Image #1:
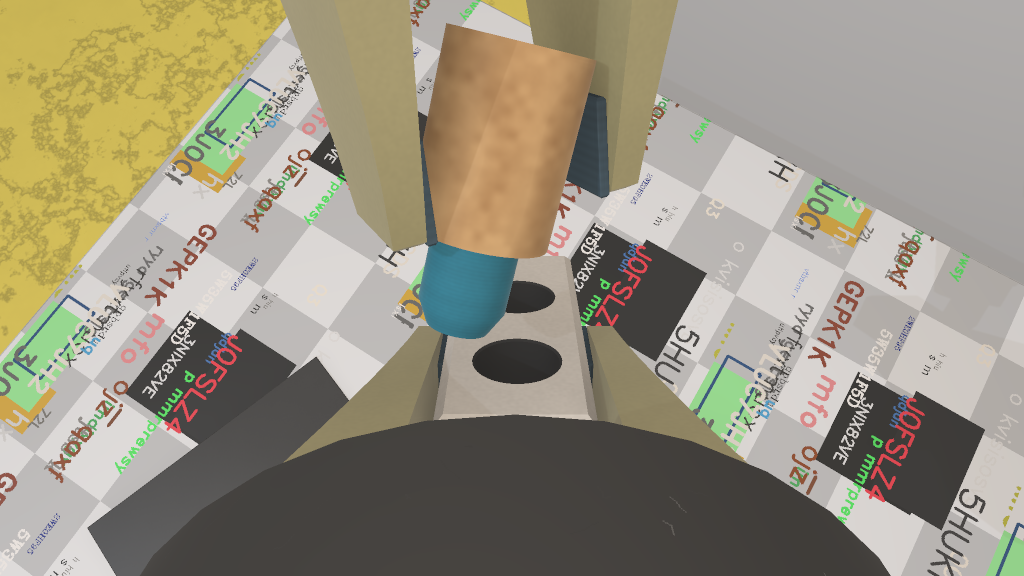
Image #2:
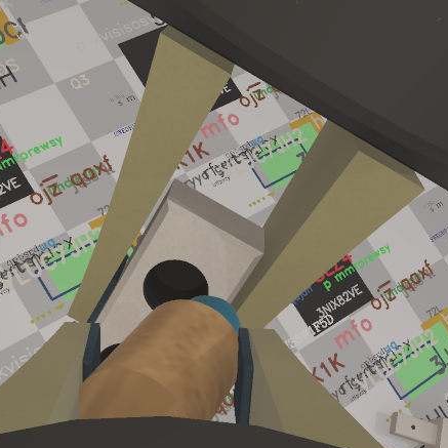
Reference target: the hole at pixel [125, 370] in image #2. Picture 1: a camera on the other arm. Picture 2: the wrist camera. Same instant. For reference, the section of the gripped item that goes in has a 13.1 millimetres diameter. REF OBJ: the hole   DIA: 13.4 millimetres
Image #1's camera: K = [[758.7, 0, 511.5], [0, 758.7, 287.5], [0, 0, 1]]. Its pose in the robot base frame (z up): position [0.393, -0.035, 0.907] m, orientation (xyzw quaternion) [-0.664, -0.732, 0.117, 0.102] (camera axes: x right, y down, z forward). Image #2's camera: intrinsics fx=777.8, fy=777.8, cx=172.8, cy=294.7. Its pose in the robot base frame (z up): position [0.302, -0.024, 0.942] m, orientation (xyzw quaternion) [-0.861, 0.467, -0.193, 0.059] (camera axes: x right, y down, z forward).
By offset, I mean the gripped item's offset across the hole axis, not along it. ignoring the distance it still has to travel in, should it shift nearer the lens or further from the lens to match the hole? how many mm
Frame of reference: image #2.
further from the lens, 22 mm
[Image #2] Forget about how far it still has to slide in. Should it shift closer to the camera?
No
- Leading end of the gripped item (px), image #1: [456, 325]
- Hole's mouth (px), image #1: [517, 296]
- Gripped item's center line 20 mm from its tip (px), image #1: [486, 197]
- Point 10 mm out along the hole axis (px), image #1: [517, 245]
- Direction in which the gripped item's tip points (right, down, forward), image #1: [-0.23, 0.93, 0.30]
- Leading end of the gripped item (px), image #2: [215, 318]
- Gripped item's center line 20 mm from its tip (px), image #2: [180, 363]
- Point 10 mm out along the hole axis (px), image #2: [117, 394]
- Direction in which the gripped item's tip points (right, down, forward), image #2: [0.37, -0.39, 0.84]
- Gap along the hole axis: 7 mm
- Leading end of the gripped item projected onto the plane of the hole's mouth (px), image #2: [217, 302]
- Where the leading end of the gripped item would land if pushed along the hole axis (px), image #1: [458, 367]
